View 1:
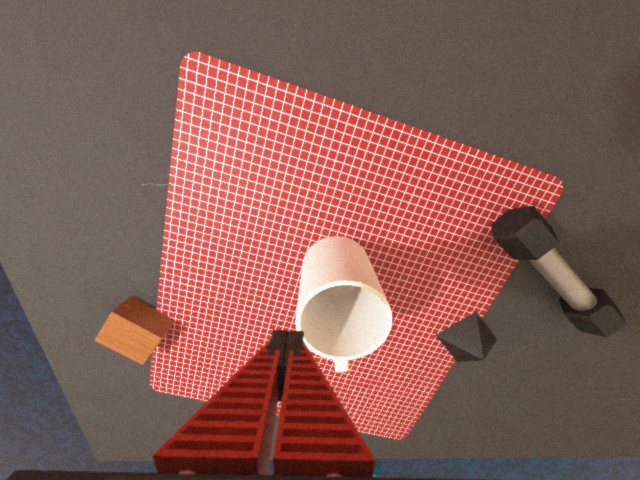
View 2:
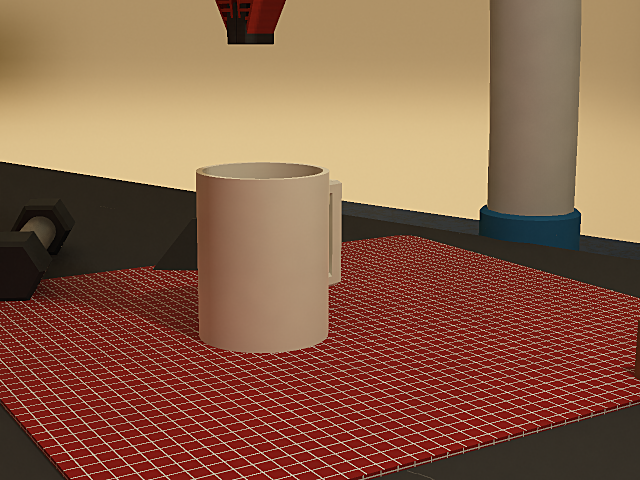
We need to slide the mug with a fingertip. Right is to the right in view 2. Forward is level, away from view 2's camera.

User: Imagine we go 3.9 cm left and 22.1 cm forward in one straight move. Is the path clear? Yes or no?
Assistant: Yes
